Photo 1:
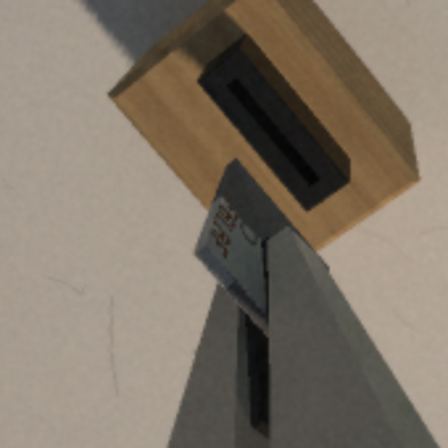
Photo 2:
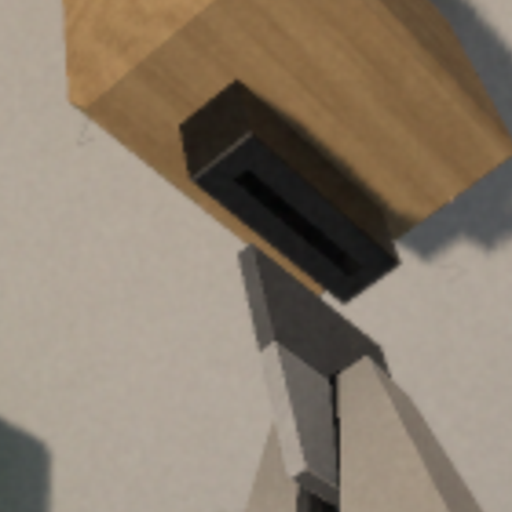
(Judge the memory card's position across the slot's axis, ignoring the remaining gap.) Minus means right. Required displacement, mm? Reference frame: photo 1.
4.0 mm

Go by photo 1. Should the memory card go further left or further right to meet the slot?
left

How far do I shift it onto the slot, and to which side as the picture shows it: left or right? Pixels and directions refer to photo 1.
4.0 mm to the left

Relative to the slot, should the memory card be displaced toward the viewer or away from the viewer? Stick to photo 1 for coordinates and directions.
Toward the viewer
